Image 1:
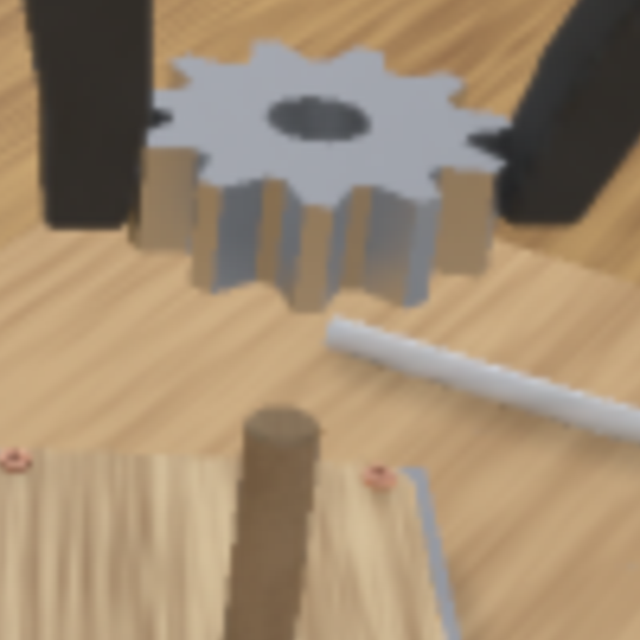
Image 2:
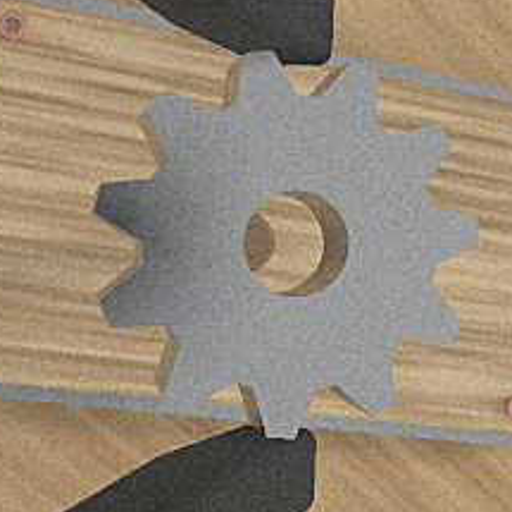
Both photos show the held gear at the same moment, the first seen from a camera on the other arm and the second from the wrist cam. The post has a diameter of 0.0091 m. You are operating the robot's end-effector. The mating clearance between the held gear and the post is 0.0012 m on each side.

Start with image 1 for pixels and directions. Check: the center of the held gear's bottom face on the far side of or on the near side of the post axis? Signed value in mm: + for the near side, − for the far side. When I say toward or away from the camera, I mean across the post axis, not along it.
0.4
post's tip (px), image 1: [283, 422]
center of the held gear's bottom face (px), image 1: [307, 222]
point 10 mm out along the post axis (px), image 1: [292, 347]
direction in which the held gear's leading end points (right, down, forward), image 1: [-0.03, 0.84, 0.54]
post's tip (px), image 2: [243, 242]
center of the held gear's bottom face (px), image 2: [275, 243]
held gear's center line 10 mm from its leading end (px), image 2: [292, 243]
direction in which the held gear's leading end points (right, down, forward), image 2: [-0.37, 0.00, 0.93]
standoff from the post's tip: 26.3 mm
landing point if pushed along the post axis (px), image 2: [240, 242]
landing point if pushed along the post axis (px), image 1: [284, 423]
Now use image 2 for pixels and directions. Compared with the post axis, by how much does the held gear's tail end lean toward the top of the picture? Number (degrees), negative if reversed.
0
